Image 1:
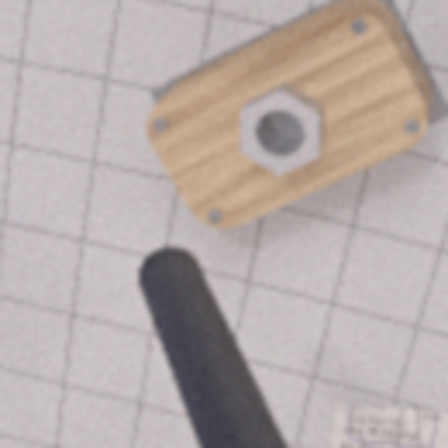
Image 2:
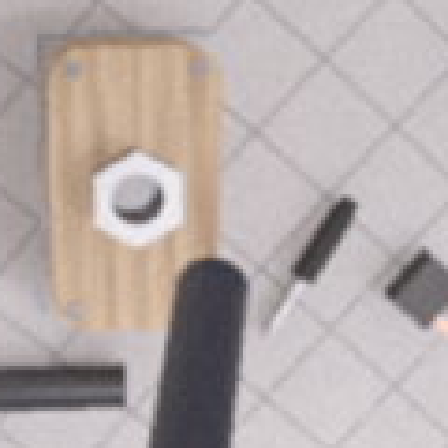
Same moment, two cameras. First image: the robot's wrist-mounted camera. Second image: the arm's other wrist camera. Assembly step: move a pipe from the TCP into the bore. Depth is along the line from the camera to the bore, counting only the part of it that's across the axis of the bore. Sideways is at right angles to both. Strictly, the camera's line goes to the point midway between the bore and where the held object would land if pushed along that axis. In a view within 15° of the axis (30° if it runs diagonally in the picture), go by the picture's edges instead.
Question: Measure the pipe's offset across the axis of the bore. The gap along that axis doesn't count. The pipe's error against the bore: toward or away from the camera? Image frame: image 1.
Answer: Away
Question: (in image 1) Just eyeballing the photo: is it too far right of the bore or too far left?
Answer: It's too far left.
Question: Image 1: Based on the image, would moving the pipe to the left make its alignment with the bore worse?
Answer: Yes
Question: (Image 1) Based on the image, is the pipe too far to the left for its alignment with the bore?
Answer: Yes
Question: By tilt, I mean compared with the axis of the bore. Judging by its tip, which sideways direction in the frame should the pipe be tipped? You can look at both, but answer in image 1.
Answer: Right
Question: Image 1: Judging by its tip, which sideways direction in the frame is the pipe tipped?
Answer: Left
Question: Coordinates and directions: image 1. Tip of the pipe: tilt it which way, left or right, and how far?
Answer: 22° to the right
